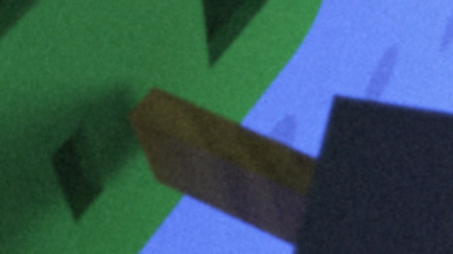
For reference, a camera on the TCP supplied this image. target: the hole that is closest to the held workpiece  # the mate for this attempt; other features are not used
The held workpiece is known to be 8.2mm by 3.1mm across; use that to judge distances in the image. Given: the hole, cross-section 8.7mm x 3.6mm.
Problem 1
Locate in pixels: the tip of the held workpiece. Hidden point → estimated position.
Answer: [151, 134]
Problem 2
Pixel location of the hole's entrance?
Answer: [78, 175]
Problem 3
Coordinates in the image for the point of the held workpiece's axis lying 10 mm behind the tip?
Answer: [261, 184]
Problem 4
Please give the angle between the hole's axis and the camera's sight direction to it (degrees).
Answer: 63 degrees
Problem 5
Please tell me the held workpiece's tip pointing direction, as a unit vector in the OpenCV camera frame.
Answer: [-0.87, -0.40, 0.29]
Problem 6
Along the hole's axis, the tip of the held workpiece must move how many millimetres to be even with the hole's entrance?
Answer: 1.3 mm
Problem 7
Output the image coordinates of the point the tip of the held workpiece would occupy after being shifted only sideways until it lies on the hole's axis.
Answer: [94, 183]
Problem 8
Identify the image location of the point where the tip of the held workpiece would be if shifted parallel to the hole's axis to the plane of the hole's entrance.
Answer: [136, 126]
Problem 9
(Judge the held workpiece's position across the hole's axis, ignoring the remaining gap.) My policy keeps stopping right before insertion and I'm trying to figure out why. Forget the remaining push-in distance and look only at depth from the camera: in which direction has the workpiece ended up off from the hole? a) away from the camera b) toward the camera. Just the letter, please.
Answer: a
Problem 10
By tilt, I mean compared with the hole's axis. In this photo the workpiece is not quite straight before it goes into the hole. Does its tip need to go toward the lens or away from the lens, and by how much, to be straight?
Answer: Toward the lens, 6°
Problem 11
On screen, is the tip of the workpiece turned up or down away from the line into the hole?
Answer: down
